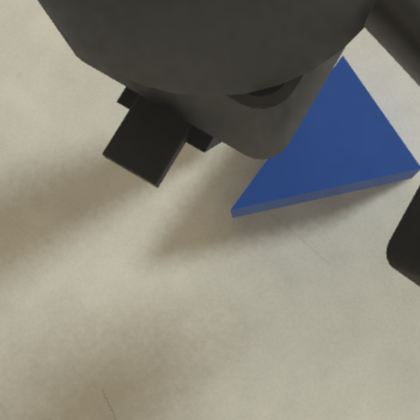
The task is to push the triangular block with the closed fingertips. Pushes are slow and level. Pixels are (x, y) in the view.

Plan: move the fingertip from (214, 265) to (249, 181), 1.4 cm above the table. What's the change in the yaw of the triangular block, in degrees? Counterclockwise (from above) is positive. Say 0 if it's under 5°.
-18
